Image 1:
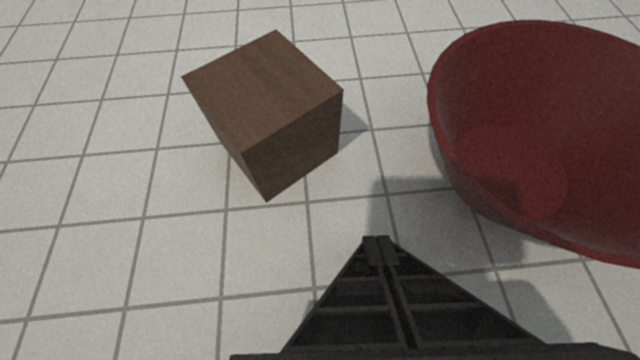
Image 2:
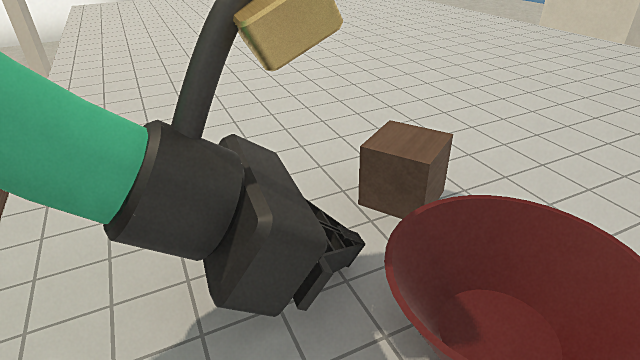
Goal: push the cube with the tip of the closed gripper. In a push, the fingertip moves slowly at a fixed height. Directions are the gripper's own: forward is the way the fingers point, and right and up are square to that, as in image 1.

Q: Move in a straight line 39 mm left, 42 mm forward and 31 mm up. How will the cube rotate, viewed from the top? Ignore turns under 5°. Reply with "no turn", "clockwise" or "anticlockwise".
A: no turn

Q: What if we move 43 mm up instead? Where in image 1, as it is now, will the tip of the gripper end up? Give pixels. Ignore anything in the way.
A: (381, 163)
